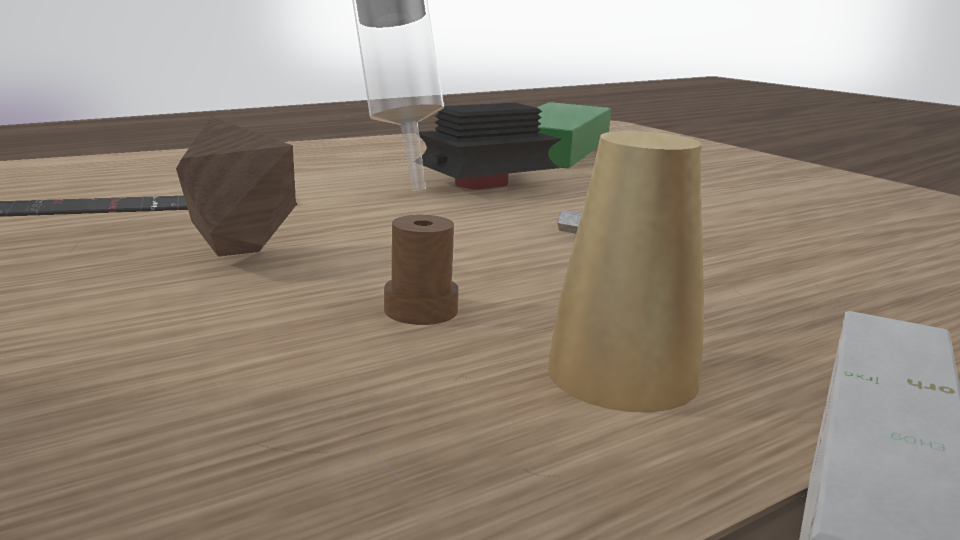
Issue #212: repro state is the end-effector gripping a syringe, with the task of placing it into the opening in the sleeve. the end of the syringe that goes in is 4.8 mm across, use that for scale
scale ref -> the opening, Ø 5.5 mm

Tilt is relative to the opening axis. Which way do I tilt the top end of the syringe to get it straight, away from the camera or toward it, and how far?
Toward the camera, 17 degrees
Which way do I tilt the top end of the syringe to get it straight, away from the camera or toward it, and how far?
Toward the camera, 17 degrees
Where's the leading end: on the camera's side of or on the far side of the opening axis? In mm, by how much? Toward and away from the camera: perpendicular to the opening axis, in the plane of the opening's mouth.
Camera's side, 1.5 mm
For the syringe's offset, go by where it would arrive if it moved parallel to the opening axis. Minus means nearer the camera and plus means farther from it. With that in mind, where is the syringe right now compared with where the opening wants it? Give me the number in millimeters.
-1.5 mm
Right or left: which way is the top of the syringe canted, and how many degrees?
Left, 10 degrees
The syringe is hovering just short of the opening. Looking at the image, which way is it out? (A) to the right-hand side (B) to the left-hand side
B
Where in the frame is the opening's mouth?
(423, 223)
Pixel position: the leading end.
(419, 189)
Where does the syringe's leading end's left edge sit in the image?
(412, 190)
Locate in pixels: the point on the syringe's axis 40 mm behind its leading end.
(396, 42)
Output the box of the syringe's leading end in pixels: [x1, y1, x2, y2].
[412, 188, 426, 191]
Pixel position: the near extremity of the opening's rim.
(423, 225)
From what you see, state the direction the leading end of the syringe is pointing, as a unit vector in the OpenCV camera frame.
[0.15, 0.99, 0.05]
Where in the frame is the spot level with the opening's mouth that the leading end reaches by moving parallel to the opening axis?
(418, 224)
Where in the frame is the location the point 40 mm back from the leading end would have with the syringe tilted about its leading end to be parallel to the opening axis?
(422, 37)
